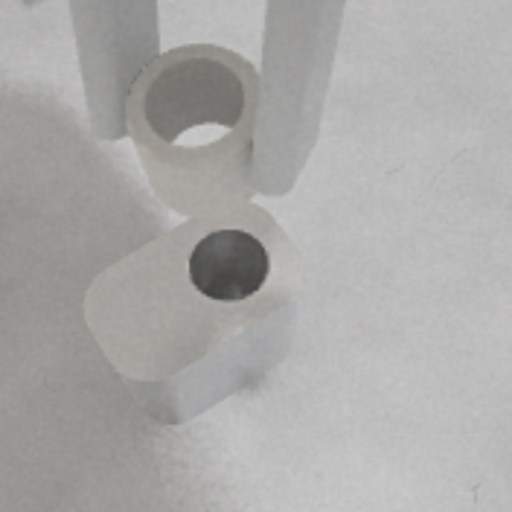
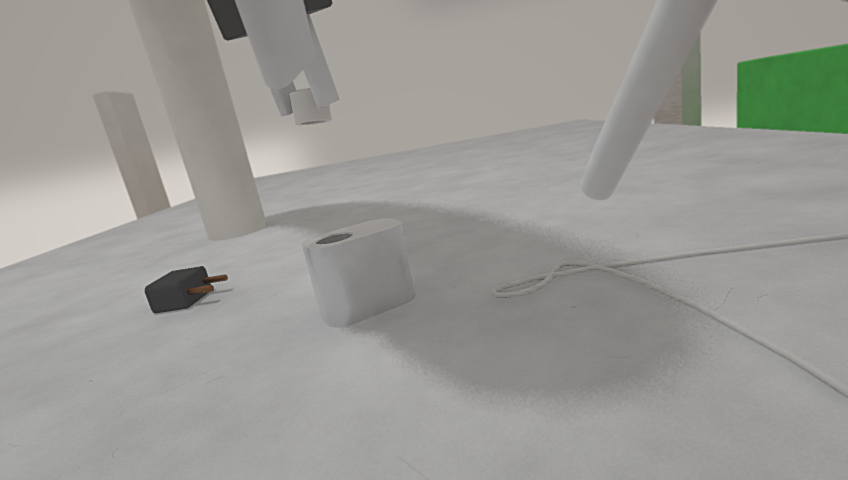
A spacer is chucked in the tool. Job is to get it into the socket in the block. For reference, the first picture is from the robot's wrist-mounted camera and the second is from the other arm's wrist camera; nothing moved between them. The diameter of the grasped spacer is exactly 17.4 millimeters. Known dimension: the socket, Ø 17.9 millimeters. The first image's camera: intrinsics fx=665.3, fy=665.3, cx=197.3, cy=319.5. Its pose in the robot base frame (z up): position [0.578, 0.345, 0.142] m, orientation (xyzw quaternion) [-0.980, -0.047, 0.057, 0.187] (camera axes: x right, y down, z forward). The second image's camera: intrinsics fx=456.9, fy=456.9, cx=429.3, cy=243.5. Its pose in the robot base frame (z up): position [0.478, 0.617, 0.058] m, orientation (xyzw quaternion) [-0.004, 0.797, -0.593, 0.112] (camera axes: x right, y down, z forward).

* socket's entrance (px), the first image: (228, 262)
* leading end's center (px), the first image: (207, 161)
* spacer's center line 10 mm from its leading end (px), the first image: (198, 122)
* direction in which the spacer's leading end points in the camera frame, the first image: [0.13, 0.28, 0.95]
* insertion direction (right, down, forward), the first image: [0.09, 0.37, 0.92]
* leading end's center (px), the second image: (313, 122)
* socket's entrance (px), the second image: (334, 237)
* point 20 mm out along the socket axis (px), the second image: (324, 198)
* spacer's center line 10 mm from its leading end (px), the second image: (309, 100)
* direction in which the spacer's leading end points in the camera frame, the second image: [0.14, 0.97, 0.18]
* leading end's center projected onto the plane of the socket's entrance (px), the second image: (339, 231)
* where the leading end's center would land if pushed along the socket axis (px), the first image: (227, 311)

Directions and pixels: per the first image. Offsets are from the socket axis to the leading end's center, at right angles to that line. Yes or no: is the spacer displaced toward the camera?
Yes

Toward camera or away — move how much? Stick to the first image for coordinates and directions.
11.7 mm away from the camera.

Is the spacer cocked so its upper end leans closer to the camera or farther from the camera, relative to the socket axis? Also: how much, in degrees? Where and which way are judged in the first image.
closer, 5 degrees

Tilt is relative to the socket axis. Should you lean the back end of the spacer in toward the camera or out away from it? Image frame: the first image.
away

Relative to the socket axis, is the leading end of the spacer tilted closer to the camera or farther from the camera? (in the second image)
closer

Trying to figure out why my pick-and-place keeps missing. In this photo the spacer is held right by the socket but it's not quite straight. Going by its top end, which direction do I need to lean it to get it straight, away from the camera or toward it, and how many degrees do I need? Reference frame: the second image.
Toward the camera, 5°
